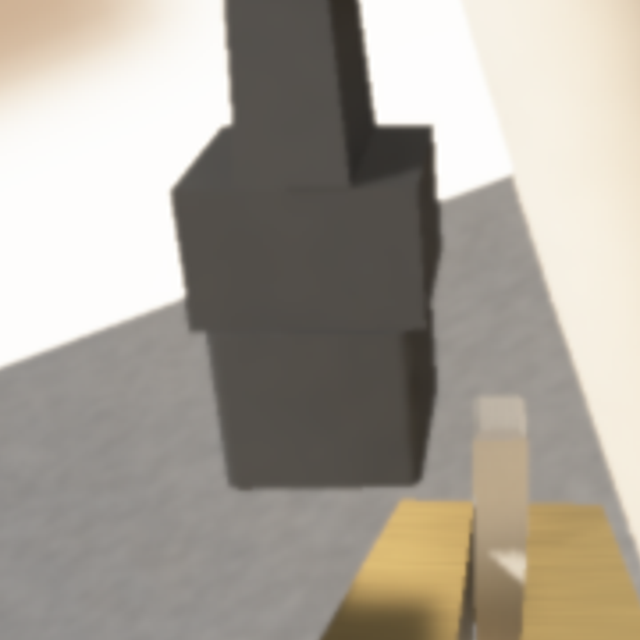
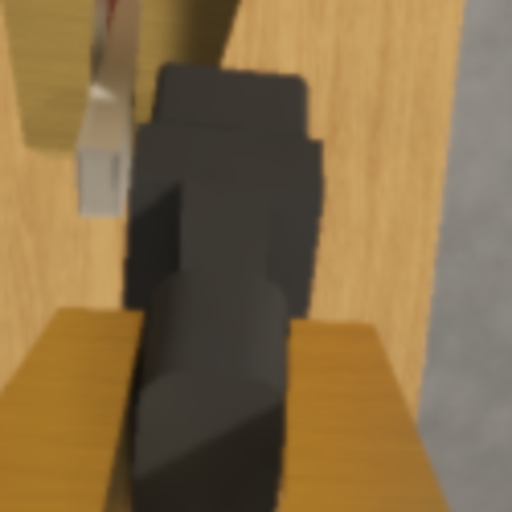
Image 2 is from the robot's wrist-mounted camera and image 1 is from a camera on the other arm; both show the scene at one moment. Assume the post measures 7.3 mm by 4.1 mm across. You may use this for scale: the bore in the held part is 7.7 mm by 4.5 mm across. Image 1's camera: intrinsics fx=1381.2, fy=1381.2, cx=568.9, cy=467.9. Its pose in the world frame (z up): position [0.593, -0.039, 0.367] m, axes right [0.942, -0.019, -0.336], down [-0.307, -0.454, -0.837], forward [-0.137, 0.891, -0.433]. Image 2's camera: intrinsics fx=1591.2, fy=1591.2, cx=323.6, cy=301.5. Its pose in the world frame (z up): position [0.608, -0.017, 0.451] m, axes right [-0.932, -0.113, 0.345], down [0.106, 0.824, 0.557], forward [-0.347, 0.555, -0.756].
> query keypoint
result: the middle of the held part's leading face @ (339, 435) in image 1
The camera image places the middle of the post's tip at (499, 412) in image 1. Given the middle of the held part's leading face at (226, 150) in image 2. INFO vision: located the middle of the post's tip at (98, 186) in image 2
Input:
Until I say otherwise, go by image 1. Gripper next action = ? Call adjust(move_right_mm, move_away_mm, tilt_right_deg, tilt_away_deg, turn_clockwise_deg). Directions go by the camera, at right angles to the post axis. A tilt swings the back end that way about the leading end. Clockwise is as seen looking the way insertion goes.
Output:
adjust(11.9, 4.4, 2, 1, -3)

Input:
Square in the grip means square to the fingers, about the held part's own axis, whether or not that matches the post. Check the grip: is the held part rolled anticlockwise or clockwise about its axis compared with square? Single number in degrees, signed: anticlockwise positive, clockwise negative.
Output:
-3.3

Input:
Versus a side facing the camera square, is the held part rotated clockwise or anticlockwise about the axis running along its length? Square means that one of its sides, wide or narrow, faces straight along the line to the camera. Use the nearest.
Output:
clockwise

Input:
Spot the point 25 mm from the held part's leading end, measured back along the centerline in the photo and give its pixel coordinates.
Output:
(304, 90)

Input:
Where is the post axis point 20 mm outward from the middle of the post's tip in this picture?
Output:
(497, 154)

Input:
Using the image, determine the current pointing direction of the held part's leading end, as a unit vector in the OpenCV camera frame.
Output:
[0.01, 0.88, 0.48]

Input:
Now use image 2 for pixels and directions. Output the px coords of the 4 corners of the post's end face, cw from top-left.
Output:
(81, 156), (113, 158), (114, 215), (83, 213)

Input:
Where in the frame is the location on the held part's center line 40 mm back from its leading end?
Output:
(211, 414)

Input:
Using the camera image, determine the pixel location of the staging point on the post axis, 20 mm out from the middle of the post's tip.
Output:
(67, 307)

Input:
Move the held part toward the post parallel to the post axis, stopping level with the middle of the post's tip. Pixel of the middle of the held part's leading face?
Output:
(226, 147)

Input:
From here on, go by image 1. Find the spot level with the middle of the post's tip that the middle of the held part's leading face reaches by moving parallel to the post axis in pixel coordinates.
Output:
(340, 441)

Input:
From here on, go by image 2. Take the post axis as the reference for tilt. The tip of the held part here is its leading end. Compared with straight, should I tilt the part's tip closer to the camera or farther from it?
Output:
Closer to the camera.

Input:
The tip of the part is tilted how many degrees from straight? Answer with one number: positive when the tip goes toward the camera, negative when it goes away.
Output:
-1.7°
